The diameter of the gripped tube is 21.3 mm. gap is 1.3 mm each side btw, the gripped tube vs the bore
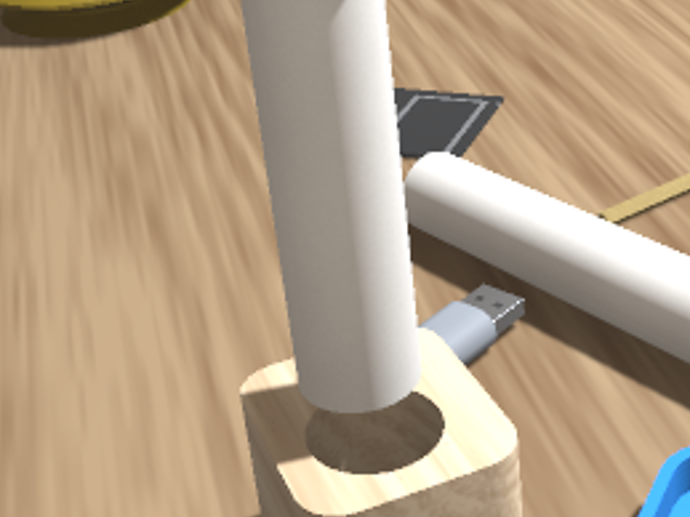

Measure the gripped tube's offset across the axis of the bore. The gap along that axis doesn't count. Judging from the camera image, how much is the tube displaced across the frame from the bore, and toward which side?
1.4 mm toward the left
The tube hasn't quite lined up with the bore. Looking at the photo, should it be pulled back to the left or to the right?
It should be pulled back to the right.
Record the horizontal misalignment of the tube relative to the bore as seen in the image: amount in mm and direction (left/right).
1.4 mm left
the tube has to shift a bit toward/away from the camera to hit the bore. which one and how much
toward, 6.5 mm
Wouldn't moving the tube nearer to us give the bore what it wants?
Yes
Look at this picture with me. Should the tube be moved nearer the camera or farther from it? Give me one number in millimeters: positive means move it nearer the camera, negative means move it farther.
+6.5 mm
